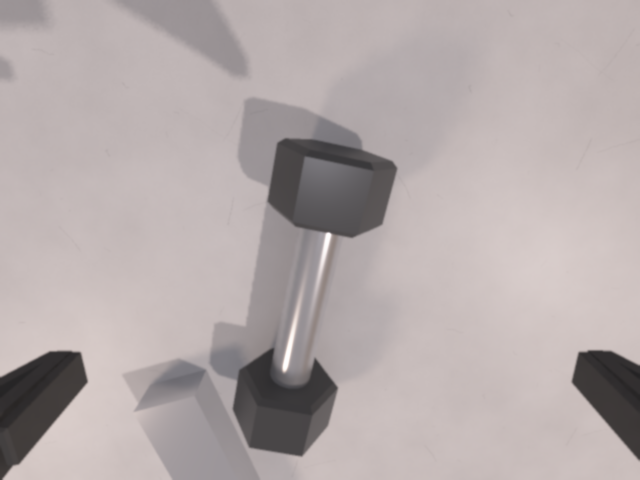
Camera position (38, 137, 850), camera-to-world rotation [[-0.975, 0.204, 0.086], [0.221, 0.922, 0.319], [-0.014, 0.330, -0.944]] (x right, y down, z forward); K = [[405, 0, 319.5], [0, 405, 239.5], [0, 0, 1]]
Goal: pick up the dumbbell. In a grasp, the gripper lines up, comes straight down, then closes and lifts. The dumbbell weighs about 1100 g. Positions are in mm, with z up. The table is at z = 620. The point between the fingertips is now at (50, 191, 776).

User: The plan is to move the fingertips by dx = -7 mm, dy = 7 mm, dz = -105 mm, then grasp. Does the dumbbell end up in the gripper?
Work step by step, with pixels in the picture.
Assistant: Open fingertips: (231, 235) and (458, 234)
Their height above the table: 51 mm
Way in: clear.
The fingers overlap it by 2 mm from their tips.
They meet a corner or a slope.
That's too steep for friction to hold.
Answer: No

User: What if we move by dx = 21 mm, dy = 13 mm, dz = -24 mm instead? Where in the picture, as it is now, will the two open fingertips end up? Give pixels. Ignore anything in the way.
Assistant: (82, 364) and (450, 364)

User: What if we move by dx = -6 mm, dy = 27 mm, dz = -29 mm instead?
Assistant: (193, 375) and (541, 376)

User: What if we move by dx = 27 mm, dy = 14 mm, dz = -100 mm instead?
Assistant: (162, 268) and (389, 267)
